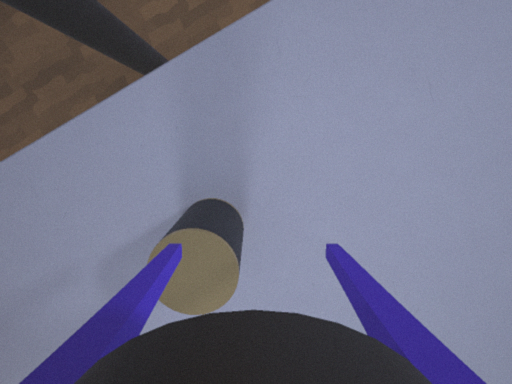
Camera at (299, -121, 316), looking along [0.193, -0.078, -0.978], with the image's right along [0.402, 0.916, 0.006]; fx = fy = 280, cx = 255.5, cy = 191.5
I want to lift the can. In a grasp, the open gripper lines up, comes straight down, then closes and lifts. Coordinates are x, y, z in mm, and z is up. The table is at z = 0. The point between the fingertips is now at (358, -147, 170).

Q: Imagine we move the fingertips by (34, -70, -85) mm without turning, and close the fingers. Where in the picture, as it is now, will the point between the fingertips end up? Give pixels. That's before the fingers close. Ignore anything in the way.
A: (198, 273)

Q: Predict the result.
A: It's held firmly, and lifts cleanly.

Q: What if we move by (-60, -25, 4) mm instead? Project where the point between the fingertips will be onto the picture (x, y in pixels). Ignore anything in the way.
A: (162, 171)

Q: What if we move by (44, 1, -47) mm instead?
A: (278, 273)

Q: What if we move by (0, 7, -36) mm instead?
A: (263, 224)

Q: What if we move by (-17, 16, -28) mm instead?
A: (265, 198)
